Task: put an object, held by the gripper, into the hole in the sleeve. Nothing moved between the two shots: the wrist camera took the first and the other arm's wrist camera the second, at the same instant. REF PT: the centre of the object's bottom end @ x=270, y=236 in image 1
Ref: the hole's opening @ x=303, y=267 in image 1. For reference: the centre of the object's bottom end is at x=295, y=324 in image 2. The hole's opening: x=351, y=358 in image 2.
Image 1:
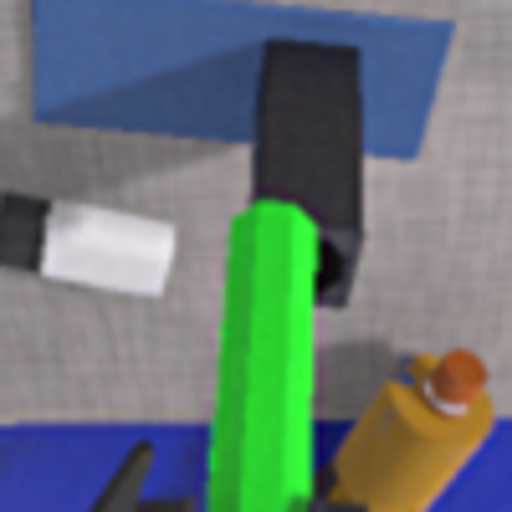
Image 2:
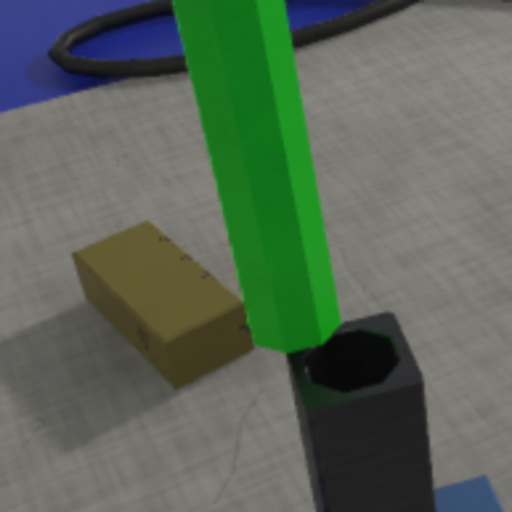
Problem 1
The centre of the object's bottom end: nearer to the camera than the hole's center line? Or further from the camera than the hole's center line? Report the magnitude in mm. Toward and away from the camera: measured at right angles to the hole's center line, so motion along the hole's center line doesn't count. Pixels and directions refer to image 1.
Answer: Nearer, 8.8 mm
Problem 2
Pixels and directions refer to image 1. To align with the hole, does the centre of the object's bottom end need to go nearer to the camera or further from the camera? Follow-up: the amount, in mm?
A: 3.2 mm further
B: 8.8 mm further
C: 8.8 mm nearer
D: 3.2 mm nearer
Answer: B
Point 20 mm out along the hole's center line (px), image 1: x=301, y=359
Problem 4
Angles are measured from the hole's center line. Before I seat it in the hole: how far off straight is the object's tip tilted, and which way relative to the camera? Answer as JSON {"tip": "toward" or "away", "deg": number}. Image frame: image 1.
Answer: {"tip": "away", "deg": 3}
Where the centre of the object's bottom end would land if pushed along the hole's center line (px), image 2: x=297, y=335
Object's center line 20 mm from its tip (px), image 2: x=271, y=209
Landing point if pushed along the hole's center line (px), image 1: x=270, y=226
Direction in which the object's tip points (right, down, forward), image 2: [0.07, 0.80, 0.59]
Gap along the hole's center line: 2.3 mm
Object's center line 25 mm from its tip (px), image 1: x=264, y=349
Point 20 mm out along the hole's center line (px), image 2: x=335, y=247
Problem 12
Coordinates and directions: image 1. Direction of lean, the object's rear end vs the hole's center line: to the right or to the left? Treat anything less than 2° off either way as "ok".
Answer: ok
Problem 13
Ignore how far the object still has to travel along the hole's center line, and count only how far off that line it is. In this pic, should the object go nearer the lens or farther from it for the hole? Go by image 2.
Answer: Nearer
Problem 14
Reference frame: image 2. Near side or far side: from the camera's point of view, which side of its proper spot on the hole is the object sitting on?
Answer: Far side
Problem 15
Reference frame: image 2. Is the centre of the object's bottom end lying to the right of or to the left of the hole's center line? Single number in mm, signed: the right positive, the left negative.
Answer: -7.3
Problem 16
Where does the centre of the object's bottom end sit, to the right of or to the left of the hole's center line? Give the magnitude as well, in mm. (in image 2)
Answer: Left, 7.3 mm
